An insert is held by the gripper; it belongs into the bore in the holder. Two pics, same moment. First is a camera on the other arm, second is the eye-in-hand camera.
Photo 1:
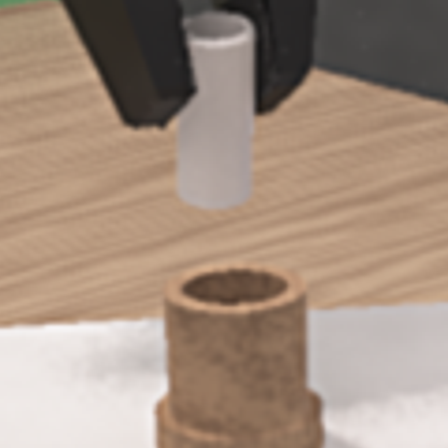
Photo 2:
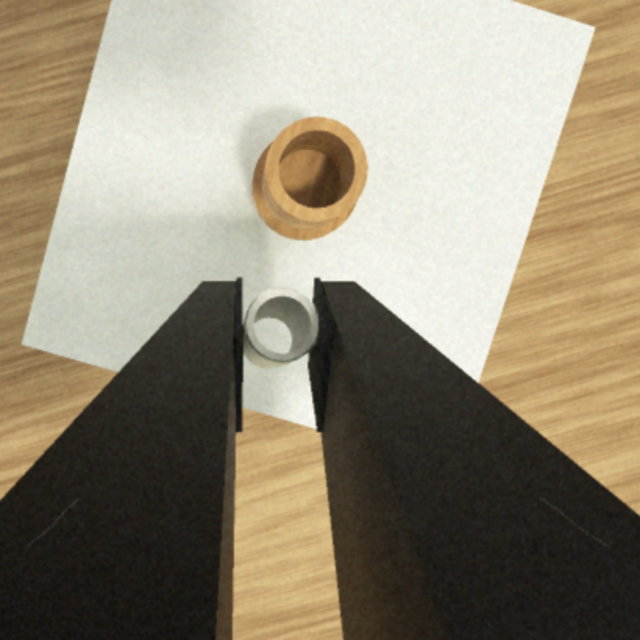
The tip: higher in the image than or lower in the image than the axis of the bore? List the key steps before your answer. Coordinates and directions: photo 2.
Tip at [269, 340], bore at [316, 169]
Gap along the axis ≈ 3.2 mm
Pushed straight in, it lands at [268, 338]
Its miss has a component of 169.0 px toward the bottom of the picture
Scale that way ≈ 5.51 px/mm
Offset = 169.0 / 5.51 = 30.7 mm
=> Lower

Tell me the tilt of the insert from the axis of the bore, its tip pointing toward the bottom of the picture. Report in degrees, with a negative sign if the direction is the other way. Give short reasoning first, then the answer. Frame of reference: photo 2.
Tip at [269, 340]
20 mm back along its center line: [279, 327]
If it were straight, that would be at [276, 354]
The difference has a component of 26.0 px toward the top of the picture
At about 6.85 px/mm, that's 26.0 / 6.85 = 3.8 mm
Its rear end leans asin(3.8 / 20) = 11° that way, so its tip points toward the bottom of the picture
=> 11
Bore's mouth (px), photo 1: [234, 286]
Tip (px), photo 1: [214, 191]
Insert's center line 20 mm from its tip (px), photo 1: [215, 56]
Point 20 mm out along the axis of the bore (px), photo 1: [229, 131]
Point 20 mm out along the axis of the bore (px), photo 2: [334, 143]
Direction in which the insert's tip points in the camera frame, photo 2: [-0.04, 0.10, 0.99]
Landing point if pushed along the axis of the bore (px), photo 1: [215, 213]

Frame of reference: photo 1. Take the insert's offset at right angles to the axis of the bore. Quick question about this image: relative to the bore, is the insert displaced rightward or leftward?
It's displaced leftward.

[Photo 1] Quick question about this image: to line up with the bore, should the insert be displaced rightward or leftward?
It should be displaced rightward.
